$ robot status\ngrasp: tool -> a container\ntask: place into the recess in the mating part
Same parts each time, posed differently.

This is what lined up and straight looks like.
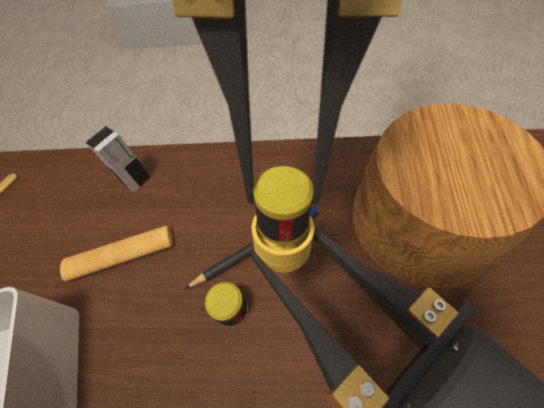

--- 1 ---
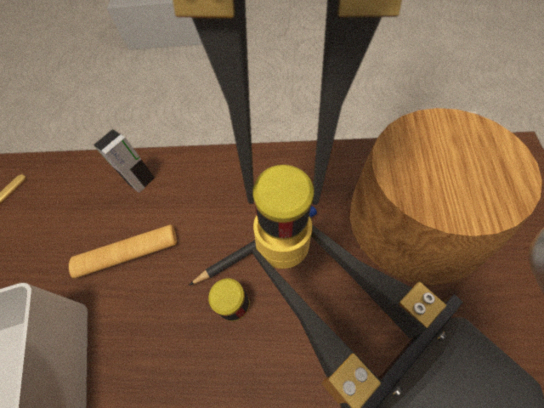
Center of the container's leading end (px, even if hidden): (283, 217)
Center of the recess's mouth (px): (282, 224)
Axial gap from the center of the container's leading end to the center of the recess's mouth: 12.9 mm

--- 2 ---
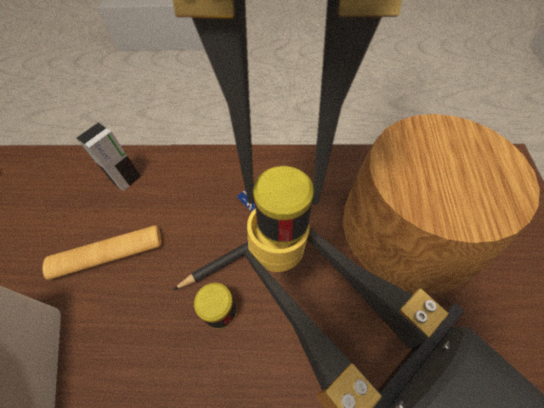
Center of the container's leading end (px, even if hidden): (282, 223)
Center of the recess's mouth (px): (278, 224)
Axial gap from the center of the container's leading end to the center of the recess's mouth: 3.3 mm

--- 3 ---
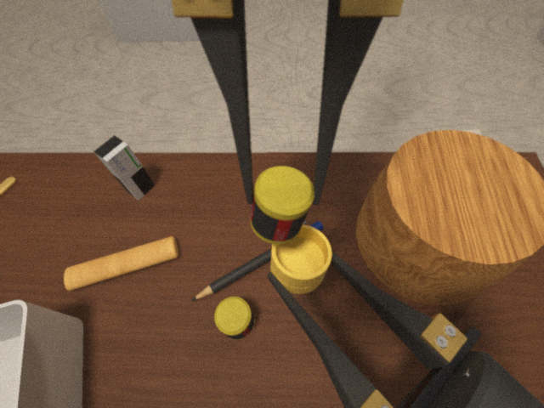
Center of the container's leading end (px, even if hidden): (275, 222)
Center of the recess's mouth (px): (301, 250)
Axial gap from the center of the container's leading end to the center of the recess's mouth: 15.3 mm

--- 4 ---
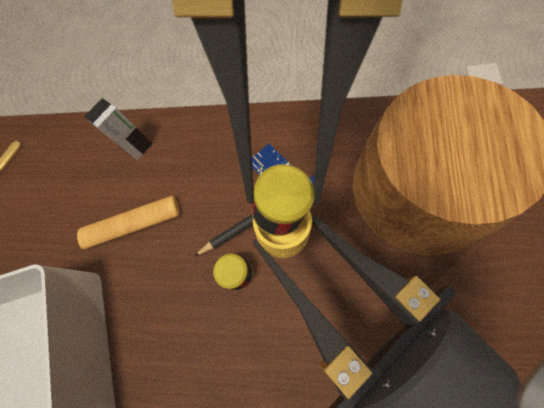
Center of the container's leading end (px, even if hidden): (277, 212)
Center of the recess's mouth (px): (282, 219)
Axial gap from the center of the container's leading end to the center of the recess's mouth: 11.2 mm

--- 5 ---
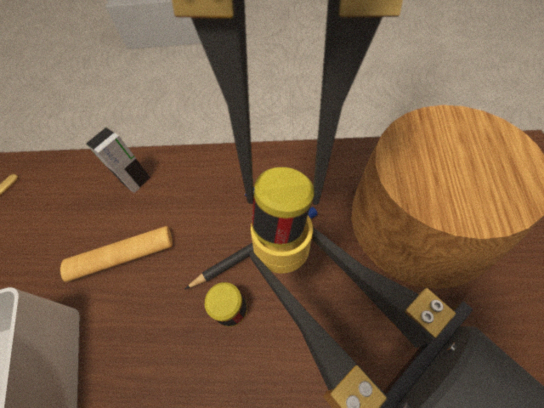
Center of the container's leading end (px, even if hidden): (277, 227)
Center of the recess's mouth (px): (281, 227)
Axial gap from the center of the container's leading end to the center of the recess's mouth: 4.5 mm

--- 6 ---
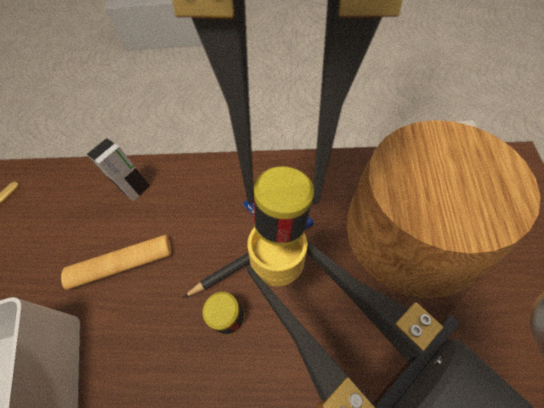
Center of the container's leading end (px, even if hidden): (279, 225)
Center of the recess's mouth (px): (277, 242)
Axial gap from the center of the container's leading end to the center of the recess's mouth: 15.1 mm

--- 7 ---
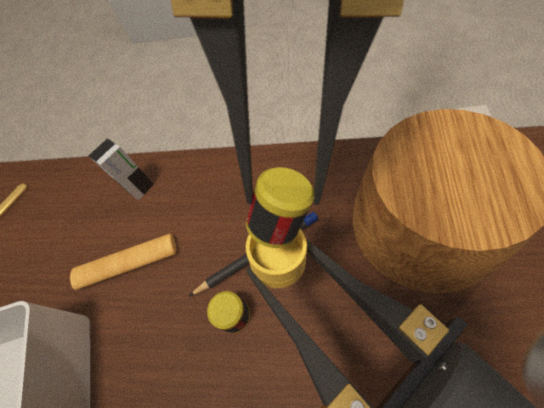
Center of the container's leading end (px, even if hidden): (271, 228)
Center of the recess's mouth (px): (276, 244)
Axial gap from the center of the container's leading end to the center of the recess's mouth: 12.6 mm
